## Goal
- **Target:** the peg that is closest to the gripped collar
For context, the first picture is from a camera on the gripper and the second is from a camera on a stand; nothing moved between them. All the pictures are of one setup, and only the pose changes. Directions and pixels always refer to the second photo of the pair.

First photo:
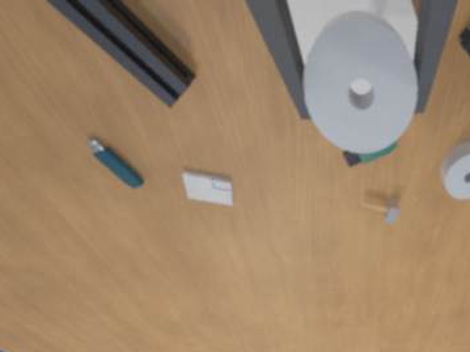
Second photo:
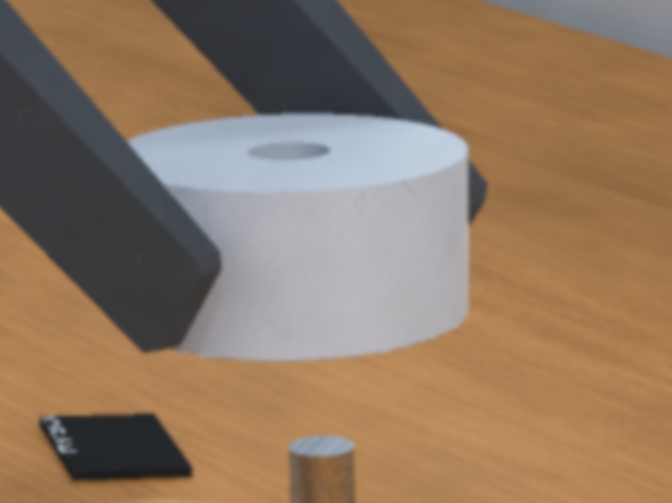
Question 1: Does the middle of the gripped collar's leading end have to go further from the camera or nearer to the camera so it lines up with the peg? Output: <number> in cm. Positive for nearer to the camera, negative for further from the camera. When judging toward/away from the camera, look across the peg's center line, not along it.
-0.31
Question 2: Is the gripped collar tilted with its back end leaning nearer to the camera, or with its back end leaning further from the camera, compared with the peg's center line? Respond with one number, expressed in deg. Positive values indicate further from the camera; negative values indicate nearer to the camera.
0
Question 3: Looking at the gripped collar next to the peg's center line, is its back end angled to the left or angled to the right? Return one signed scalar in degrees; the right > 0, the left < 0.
0
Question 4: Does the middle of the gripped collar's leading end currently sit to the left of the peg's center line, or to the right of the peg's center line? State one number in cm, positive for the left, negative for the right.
+0.30
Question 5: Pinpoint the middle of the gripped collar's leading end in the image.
[293, 312]
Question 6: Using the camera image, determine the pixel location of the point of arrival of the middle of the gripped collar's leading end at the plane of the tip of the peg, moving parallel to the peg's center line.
[296, 454]

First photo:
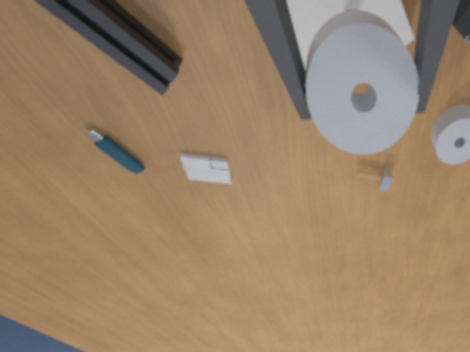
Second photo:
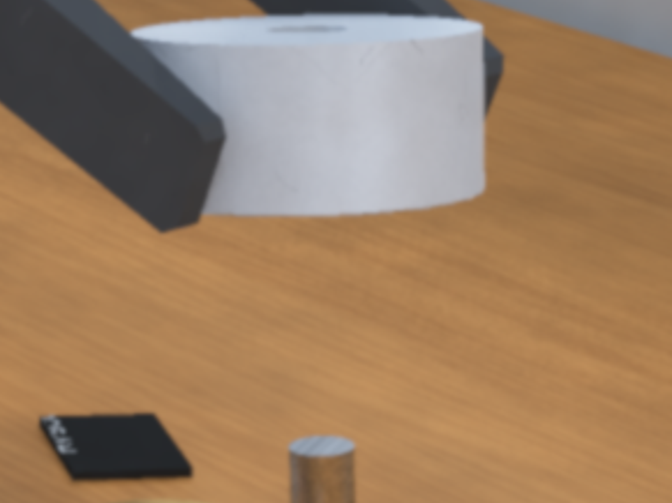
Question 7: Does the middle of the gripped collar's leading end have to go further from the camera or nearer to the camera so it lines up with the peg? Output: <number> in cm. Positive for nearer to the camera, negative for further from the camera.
+0.35
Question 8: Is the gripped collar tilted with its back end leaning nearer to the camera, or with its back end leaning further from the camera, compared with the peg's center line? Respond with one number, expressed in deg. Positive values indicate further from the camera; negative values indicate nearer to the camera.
+6
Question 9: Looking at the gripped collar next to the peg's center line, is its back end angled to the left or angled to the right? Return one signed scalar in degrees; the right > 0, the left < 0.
0
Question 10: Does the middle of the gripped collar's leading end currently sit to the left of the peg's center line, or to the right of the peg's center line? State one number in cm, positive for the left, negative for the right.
+0.07
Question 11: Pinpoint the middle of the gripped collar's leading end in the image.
[309, 192]
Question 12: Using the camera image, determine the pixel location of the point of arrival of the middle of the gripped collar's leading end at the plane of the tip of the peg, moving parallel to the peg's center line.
[315, 437]

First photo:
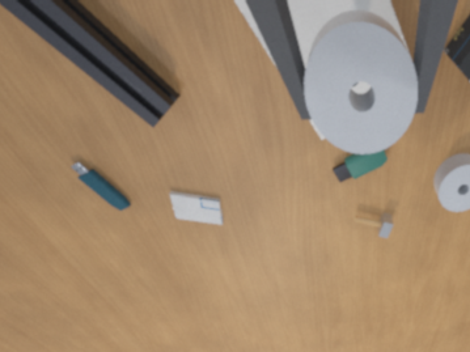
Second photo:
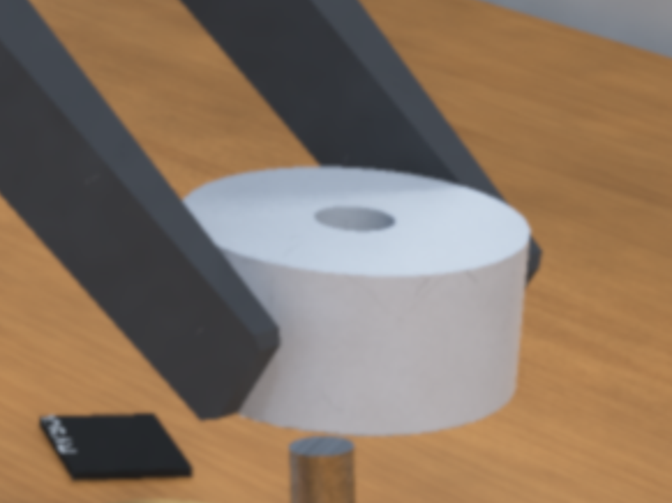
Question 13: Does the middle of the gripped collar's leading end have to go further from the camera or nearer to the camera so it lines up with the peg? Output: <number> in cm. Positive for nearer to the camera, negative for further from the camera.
+0.27
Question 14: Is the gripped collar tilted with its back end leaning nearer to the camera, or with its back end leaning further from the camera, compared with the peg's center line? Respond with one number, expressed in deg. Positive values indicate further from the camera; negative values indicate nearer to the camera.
-4
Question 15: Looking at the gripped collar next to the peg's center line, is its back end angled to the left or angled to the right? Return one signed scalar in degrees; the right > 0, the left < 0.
+5
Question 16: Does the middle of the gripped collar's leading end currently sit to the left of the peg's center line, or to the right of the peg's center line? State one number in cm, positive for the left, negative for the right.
-0.29
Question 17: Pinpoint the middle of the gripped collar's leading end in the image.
[343, 372]
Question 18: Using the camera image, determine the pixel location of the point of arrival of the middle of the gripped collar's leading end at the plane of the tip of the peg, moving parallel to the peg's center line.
[345, 438]

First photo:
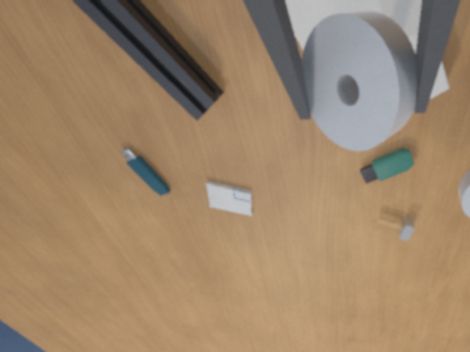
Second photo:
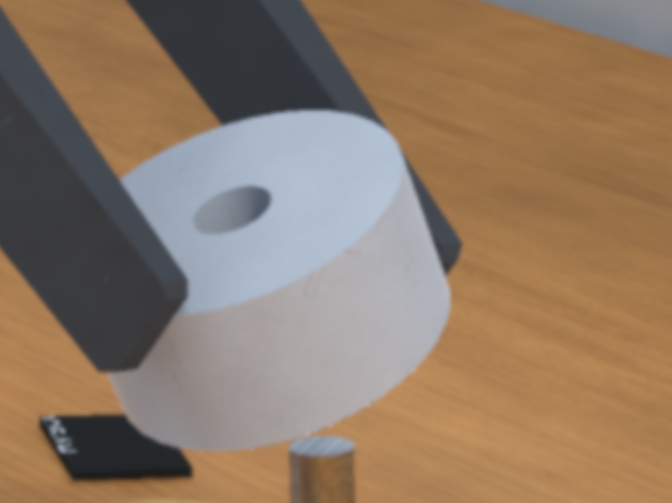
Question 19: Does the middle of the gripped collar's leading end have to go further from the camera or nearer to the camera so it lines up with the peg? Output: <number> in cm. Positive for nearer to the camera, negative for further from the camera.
0.00
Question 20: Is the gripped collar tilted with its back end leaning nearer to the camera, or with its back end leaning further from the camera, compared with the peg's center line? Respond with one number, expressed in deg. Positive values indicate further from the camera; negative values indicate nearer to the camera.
-17
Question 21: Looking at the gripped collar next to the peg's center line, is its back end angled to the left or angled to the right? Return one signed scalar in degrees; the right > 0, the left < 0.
-17
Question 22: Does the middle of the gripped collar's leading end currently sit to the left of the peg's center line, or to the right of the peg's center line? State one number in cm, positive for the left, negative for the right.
+0.42
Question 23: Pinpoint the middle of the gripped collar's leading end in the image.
[284, 343]
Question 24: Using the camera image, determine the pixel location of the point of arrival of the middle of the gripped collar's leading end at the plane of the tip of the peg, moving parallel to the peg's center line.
[286, 446]

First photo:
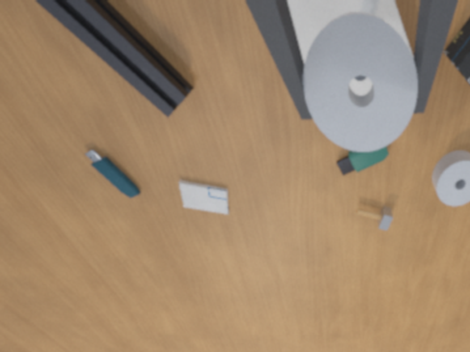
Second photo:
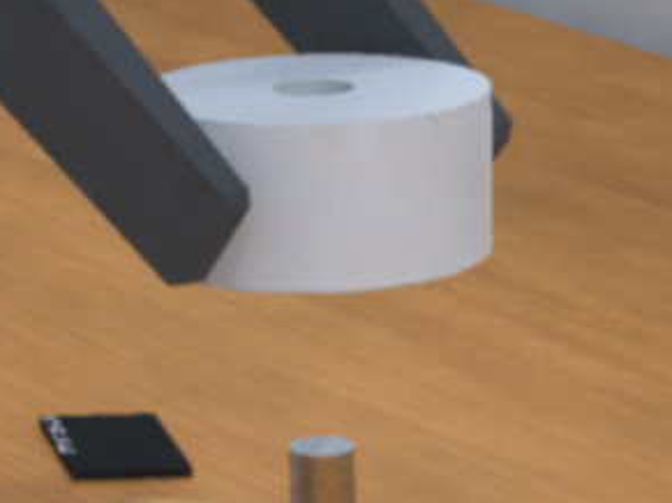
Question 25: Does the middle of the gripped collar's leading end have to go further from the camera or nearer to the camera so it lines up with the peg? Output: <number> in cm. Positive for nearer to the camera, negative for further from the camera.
0.00
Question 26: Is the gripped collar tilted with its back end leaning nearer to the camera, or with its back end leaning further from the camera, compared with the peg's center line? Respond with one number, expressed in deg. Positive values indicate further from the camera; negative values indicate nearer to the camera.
0
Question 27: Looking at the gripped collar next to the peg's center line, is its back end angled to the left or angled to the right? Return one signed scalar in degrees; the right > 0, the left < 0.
0
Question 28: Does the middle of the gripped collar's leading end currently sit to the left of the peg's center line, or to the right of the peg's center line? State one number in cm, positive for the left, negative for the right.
0.00
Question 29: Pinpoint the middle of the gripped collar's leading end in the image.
[317, 249]
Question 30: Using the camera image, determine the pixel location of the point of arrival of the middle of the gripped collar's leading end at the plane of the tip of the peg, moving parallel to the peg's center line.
[321, 445]
